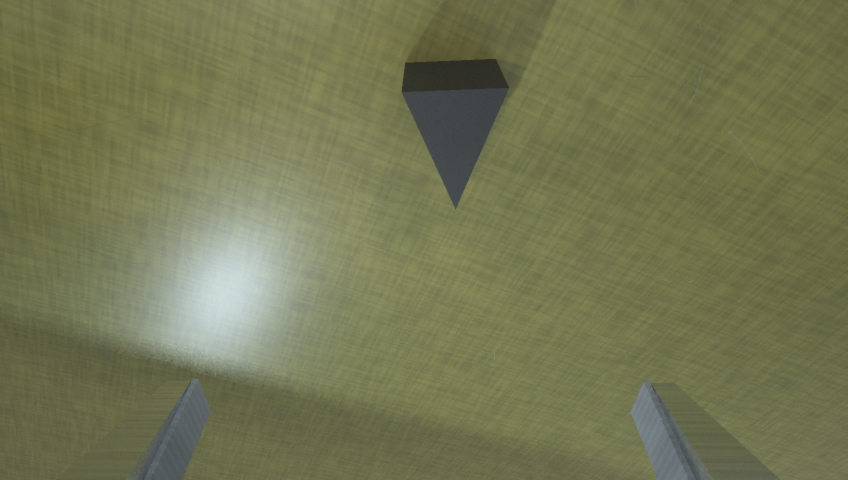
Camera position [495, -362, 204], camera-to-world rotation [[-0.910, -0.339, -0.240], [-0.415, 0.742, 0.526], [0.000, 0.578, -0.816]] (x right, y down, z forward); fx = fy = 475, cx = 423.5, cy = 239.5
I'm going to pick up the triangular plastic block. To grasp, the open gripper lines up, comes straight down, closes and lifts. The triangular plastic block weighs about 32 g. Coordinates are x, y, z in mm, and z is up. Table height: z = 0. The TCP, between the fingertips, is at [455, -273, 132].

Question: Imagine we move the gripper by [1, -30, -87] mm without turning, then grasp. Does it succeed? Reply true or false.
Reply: false
